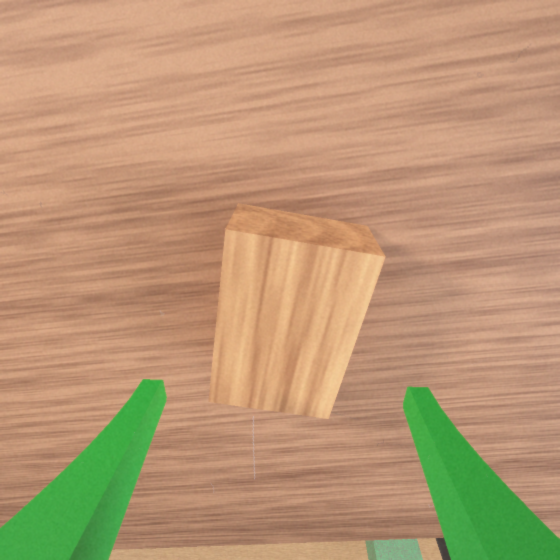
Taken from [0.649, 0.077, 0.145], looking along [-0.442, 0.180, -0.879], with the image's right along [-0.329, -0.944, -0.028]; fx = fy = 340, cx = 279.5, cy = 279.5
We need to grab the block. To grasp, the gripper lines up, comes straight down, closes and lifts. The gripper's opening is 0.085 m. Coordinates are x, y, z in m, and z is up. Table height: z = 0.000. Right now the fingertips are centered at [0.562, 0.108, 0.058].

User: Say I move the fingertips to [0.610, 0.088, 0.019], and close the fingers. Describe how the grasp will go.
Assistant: It slips out as the fingers close.

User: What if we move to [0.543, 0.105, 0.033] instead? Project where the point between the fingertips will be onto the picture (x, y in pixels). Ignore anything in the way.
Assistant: [306, 376]

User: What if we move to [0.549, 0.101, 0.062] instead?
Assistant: [313, 423]
